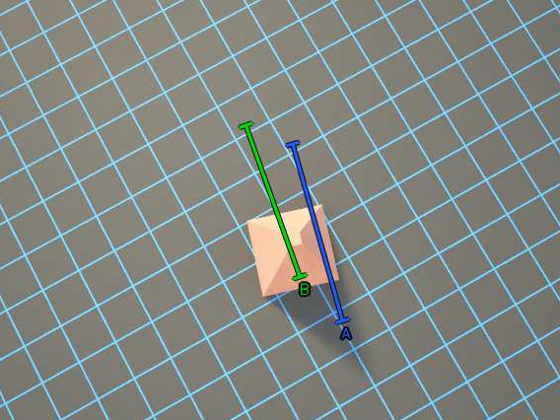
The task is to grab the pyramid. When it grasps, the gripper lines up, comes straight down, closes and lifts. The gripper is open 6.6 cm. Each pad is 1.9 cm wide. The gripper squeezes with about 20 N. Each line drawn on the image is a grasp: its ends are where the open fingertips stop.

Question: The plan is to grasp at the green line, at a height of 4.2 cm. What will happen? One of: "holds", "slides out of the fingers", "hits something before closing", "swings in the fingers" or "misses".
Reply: holds
